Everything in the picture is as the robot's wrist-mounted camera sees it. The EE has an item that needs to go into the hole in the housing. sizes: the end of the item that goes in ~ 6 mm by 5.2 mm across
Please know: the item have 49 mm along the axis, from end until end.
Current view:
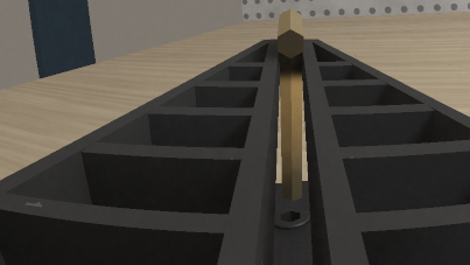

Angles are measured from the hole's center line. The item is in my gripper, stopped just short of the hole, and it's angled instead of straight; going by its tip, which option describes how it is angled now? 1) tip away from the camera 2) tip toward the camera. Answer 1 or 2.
1
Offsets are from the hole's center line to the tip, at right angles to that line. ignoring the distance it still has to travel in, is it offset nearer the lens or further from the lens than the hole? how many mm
nearer the lens, 3 mm
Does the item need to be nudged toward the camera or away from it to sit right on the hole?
Away from it
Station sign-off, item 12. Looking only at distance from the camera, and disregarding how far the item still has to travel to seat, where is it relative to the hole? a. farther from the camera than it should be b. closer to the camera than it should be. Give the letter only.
b
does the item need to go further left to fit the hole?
yes
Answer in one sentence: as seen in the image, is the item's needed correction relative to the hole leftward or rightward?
Its needed correction is leftward.
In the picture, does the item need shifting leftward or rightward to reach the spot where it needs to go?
It needs shifting leftward.
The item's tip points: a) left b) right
a
